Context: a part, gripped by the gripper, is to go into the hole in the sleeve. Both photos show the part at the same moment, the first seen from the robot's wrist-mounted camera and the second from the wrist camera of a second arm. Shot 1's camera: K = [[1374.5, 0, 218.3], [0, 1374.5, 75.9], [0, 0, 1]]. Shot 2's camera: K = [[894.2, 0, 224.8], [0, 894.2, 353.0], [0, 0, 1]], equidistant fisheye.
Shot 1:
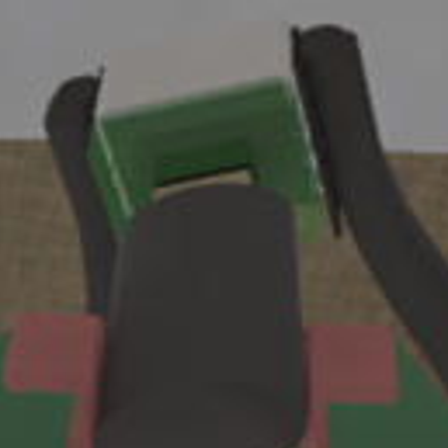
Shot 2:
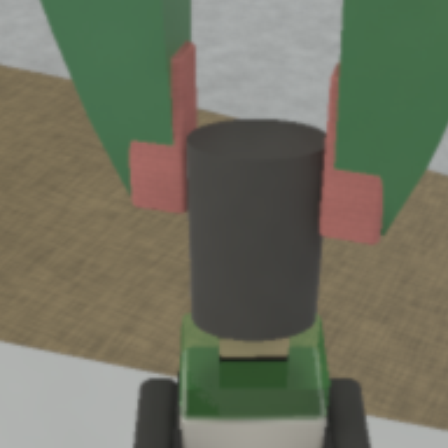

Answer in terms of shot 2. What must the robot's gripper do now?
It's lined up and straight, so guide it straight in.

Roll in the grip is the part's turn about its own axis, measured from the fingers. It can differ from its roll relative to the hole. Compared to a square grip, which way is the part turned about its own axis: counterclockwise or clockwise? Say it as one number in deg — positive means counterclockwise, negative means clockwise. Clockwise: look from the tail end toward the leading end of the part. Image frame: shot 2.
16
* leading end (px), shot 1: (207, 199)
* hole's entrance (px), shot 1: (208, 195)
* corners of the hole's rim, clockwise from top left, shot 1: (153, 183), (249, 163), (261, 206), (168, 226)
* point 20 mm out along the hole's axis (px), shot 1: (204, 302)
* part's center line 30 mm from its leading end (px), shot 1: (201, 372)
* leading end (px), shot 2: (253, 344)
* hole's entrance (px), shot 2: (253, 349)
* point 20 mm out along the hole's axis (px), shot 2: (255, 251)
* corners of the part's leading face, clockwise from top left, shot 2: (221, 333), (284, 333), (286, 356), (221, 356)
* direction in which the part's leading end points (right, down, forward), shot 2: [0.00, 0.74, 0.67]
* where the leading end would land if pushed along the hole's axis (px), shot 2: (253, 349)
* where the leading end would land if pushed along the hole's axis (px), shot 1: (208, 194)
